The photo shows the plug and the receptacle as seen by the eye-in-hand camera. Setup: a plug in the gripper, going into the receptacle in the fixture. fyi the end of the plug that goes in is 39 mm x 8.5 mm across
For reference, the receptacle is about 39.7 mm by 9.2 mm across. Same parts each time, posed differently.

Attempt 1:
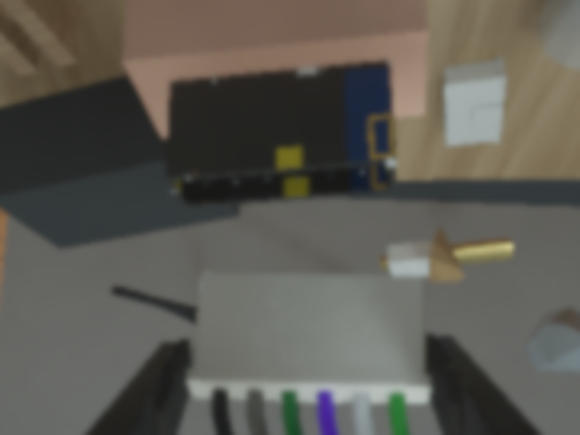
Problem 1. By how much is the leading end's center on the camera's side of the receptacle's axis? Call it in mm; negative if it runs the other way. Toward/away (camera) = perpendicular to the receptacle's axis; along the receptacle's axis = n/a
1

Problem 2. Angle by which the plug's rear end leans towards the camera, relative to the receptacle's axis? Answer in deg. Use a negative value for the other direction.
4

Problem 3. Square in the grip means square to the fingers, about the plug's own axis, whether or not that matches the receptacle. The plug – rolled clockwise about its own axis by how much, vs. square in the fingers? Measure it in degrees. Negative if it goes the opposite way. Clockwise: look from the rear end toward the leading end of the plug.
-3

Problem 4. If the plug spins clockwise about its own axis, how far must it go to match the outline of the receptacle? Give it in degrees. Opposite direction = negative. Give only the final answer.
-3
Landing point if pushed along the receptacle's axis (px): (310, 181)
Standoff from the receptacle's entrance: 21 mm

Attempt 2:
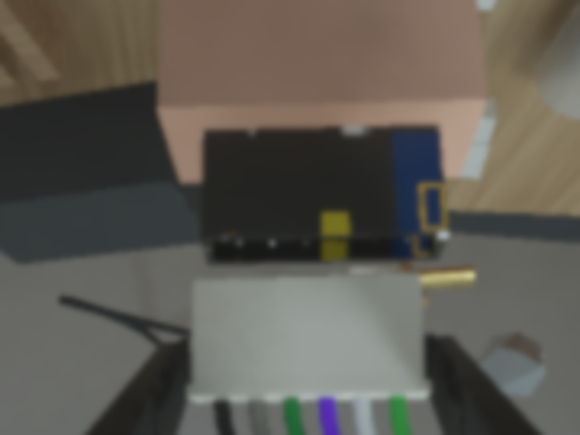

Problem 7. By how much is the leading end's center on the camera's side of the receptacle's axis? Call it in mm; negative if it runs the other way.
0

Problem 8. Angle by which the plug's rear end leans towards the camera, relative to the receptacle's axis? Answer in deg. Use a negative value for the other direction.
-8

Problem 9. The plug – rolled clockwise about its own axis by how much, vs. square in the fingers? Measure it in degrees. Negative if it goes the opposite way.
-3

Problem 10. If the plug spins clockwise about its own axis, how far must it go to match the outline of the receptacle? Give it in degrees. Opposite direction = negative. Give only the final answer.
3
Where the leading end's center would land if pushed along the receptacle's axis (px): (305, 249)
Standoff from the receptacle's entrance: 6 mm

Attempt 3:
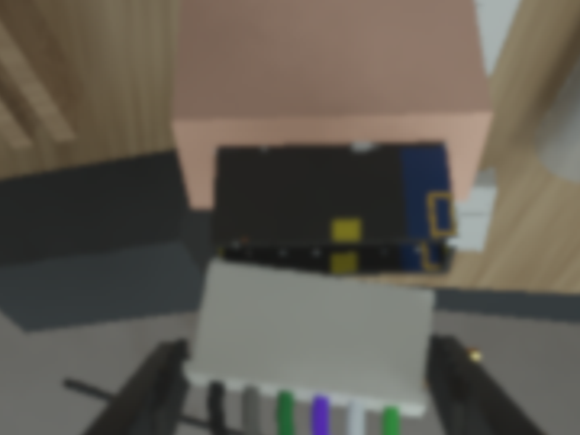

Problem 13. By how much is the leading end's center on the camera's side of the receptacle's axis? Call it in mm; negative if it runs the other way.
-1

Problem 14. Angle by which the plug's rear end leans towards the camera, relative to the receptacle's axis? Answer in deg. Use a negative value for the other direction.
-10

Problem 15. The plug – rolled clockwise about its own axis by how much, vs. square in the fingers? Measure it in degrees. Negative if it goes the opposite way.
-1

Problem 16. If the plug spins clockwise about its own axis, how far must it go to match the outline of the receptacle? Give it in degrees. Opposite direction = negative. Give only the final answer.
0
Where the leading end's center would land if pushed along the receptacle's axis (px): (320, 263)
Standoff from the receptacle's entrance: 4 mm

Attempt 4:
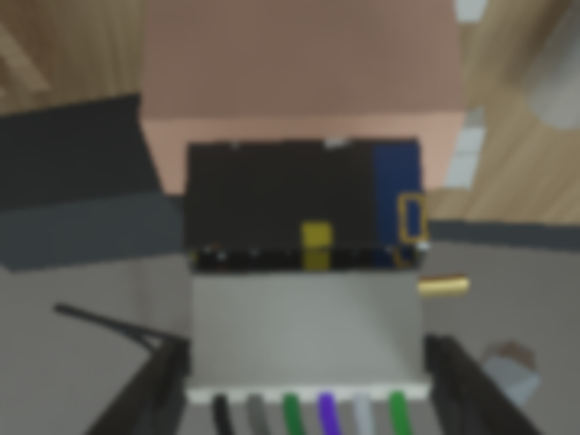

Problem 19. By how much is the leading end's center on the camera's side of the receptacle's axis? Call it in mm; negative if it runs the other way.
0

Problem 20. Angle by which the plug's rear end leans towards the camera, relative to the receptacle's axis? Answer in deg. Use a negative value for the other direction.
0

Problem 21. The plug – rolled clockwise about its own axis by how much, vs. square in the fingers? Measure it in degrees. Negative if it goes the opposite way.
0

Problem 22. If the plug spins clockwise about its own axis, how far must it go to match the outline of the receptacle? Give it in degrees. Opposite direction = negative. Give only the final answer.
0
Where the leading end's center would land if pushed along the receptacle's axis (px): (305, 260)
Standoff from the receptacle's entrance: 4 mm

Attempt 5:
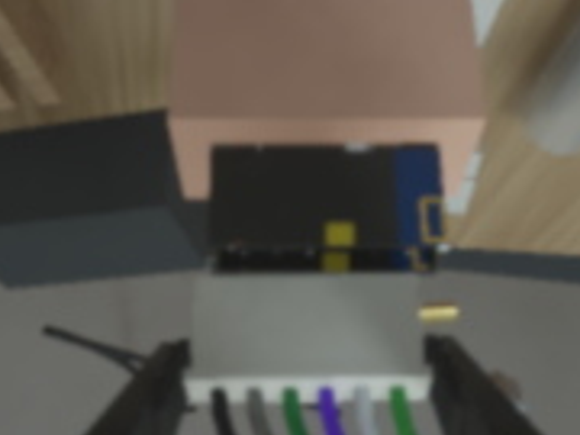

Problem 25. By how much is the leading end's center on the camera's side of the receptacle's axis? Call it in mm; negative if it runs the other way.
0

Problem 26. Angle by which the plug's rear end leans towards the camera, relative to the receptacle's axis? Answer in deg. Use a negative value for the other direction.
7

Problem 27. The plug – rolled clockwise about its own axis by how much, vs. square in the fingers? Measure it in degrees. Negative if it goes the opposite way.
0

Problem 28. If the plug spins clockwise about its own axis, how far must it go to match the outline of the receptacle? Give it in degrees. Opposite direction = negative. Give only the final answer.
2
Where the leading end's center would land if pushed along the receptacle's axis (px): (305, 262)
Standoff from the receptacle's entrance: 5 mm
